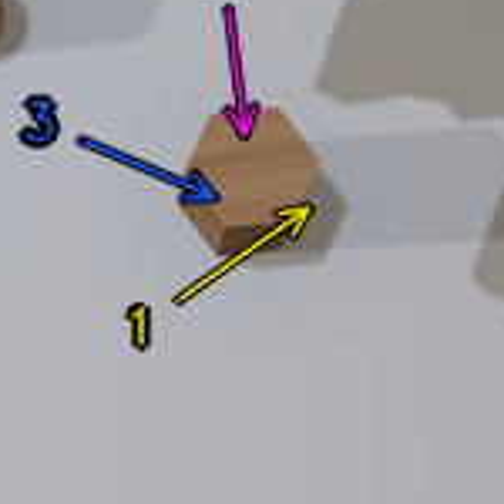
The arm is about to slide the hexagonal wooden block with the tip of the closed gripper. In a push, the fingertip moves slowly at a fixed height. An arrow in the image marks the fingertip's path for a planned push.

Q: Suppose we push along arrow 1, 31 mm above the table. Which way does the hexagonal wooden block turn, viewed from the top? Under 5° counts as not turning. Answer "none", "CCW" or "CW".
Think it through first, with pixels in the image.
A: The push goes from [178, 300] to [307, 209].
In the image, it goes mostly right.
The center of mass is at [247, 183]. Projected to the push's height, it's at [250, 170].
The push's line passes below the center of mass.
Pushing right, below the center of mass, turns it counterclockwise.
Answer: CCW
